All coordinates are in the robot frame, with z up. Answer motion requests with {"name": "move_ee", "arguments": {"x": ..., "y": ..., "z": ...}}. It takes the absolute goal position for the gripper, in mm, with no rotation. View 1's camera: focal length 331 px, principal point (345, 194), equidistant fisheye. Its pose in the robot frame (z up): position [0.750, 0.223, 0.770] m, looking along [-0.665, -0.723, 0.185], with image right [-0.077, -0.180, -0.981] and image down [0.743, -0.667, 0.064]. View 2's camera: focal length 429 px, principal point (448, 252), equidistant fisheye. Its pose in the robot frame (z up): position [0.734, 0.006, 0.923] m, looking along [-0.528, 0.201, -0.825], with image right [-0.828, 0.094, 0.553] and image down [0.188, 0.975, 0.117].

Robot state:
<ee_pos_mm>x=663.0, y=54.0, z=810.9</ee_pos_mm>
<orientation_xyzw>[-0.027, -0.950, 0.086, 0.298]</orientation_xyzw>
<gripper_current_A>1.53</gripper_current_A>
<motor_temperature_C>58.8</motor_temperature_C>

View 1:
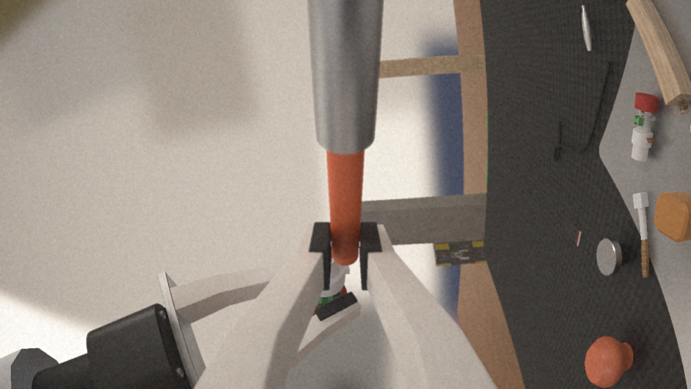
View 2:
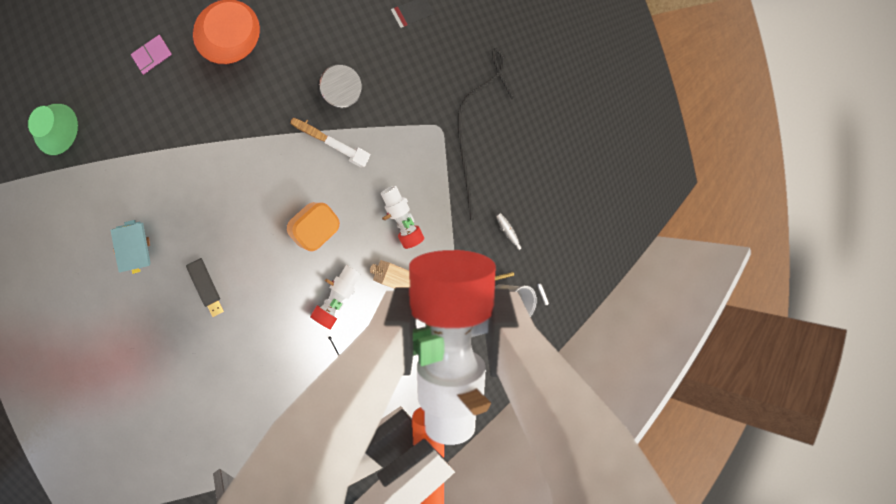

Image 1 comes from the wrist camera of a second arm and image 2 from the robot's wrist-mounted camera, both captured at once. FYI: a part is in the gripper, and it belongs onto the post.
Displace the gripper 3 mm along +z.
{"name": "move_ee", "arguments": {"x": 663.0, "y": 54.0, "z": 813.9}}

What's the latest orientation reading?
[-0.027, -0.950, 0.086, 0.298]

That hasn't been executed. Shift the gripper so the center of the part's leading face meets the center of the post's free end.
{"name": "move_ee", "arguments": {"x": 665.1, "y": 53.6, "z": 799.3}}
